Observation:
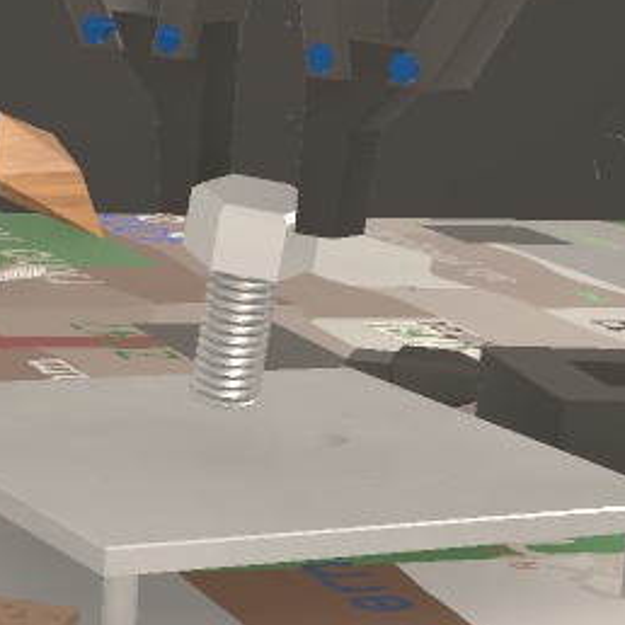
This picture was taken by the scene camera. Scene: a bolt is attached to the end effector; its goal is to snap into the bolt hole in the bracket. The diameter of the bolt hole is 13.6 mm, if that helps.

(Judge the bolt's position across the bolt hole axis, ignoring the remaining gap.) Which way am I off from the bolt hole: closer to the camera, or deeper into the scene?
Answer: Closer to the camera.
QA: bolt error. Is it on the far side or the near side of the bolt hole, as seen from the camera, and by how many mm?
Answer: Near side, 8.3 mm
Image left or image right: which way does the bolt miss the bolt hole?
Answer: Image left
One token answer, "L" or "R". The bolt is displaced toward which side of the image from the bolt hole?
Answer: L
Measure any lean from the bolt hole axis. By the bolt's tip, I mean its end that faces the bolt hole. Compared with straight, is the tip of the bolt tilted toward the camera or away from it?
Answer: The tip is tilted 10° away from the camera.
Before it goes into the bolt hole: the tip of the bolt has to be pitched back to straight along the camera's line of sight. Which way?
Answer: Toward the lens
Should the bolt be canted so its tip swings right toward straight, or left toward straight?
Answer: Right
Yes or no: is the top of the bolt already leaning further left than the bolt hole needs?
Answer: no
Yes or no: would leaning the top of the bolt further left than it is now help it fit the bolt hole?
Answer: yes
